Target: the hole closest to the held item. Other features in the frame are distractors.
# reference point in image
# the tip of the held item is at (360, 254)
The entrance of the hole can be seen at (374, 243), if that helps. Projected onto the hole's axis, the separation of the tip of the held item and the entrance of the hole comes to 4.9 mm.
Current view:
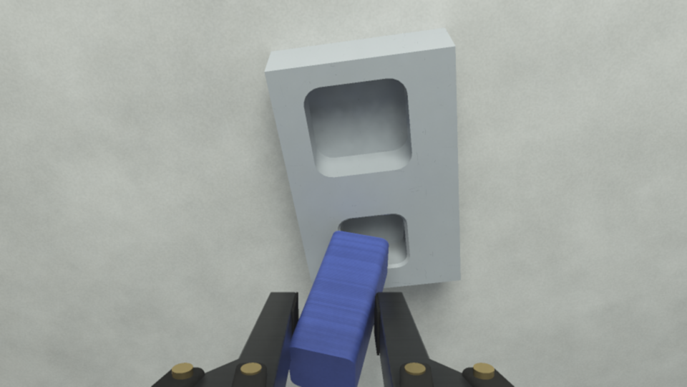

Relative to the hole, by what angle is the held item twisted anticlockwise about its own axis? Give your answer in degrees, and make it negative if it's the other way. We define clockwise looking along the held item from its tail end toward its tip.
-7.8

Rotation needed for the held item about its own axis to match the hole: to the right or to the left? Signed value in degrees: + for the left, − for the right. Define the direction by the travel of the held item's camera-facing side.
7.8

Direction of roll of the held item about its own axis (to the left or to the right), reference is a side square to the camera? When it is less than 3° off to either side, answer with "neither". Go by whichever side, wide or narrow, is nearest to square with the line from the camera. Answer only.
left

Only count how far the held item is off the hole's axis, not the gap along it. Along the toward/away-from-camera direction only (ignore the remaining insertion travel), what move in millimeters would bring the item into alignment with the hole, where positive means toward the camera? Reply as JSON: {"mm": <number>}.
{"mm": 1}

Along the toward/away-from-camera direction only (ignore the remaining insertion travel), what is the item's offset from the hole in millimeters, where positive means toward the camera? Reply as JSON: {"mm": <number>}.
{"mm": -1}

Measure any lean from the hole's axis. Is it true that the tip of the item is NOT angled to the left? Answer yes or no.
yes

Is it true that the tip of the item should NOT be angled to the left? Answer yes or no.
no

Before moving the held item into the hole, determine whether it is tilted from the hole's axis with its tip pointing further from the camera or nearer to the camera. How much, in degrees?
5.5° nearer

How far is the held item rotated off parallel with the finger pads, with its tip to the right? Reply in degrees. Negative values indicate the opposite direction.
14.7
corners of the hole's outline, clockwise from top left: (338, 221), (403, 214), (408, 264), (347, 270)
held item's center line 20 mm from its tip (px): (346, 297)
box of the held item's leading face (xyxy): [332, 229, 389, 278]
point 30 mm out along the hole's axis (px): (379, 302)
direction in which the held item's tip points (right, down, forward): [0.25, -0.62, 0.75]
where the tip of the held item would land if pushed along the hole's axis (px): (359, 246)
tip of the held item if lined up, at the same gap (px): (375, 252)
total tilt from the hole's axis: 16.3°
